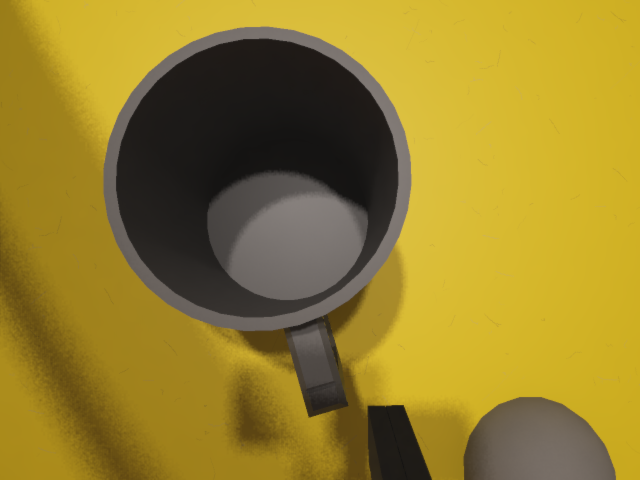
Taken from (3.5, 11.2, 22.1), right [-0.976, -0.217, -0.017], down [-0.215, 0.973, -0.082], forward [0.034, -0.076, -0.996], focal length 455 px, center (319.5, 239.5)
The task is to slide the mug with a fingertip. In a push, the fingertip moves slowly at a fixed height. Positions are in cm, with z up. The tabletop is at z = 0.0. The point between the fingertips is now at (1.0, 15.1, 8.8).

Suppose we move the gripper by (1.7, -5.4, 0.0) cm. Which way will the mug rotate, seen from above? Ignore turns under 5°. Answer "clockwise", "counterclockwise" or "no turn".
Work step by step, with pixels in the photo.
The push goes from (385, 430) to (366, 231).
In the photo, it goes mostly up.
The center of mass is at (282, 221). Projected to the push's height, it's at (267, 201).
The push's line passes right of the center of mass.
Pushing up, right of the center of mass, turns it counterclockwise.
Answer: counterclockwise

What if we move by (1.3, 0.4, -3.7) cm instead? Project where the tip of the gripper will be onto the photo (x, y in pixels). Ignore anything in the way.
(335, 397)

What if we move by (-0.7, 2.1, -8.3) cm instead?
(368, 419)
